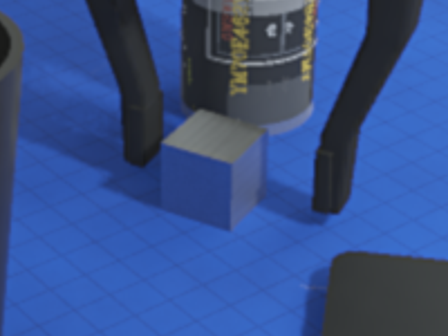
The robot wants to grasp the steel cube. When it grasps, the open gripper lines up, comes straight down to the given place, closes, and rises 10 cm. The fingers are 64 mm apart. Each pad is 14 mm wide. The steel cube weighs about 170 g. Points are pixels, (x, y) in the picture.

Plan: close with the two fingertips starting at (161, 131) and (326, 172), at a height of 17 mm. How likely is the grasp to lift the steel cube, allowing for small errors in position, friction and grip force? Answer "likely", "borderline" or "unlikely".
likely
